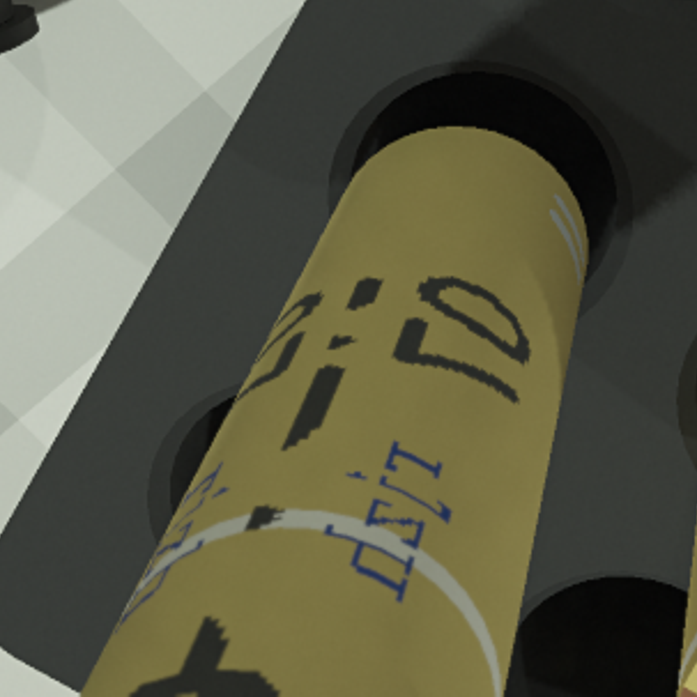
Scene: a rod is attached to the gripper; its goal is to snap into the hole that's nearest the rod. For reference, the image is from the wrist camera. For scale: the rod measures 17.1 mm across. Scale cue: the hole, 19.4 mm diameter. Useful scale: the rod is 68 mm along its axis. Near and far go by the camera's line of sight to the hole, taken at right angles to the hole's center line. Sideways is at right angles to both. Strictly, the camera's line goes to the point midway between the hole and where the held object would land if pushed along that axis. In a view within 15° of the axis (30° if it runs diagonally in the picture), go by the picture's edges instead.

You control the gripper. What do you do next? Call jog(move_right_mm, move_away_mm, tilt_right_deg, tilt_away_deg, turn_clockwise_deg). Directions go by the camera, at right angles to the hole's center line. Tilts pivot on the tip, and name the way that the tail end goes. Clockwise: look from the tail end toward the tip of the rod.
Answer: jog(0.2, 0.8, -1, 2, 0)
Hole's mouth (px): (480, 206)
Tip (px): (460, 247)
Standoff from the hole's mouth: 9 mm
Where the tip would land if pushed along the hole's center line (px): (482, 196)
